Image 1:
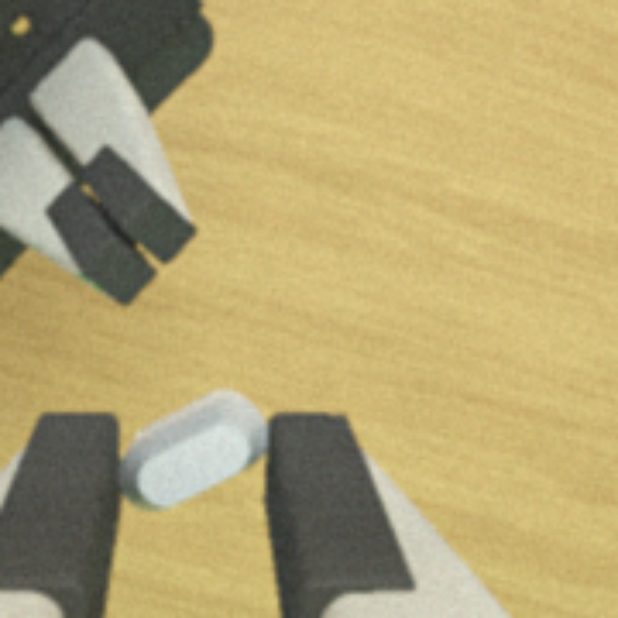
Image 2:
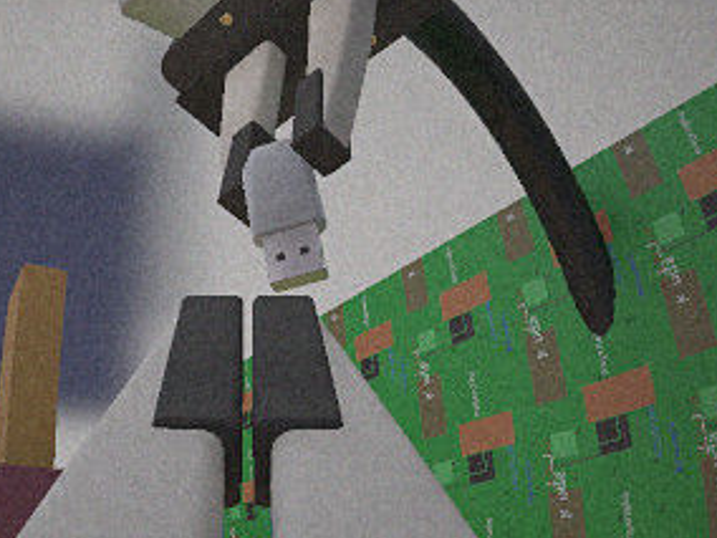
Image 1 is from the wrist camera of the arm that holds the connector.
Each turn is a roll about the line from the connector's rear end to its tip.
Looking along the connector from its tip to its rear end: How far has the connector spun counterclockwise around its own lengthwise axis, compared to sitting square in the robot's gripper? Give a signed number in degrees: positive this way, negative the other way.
-27
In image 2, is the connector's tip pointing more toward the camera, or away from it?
Toward
